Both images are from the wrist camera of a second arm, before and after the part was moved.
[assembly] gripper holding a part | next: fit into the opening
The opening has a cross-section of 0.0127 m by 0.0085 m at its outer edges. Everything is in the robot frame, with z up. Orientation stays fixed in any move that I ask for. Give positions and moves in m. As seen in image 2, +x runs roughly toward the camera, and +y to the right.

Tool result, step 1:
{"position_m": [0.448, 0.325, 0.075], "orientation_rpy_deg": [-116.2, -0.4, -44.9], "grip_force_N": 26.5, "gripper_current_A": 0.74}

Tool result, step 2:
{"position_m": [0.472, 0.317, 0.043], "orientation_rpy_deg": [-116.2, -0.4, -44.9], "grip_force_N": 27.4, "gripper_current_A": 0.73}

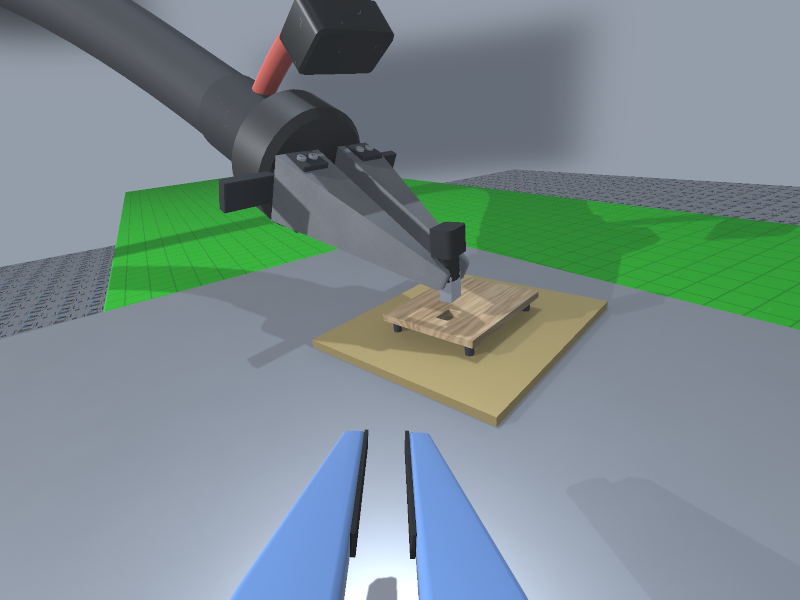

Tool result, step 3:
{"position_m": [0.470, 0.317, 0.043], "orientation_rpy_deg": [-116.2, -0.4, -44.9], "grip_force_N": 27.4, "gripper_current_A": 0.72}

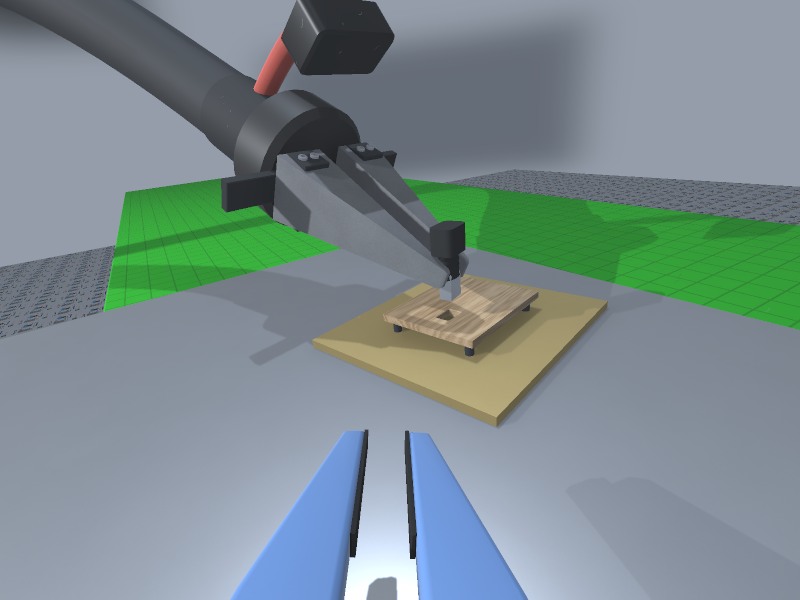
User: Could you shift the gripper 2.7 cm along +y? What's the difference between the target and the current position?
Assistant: [0.000, 0.027, 0.000]

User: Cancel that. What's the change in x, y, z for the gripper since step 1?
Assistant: [0.022, -0.008, -0.032]

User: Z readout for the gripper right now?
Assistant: 0.043 m
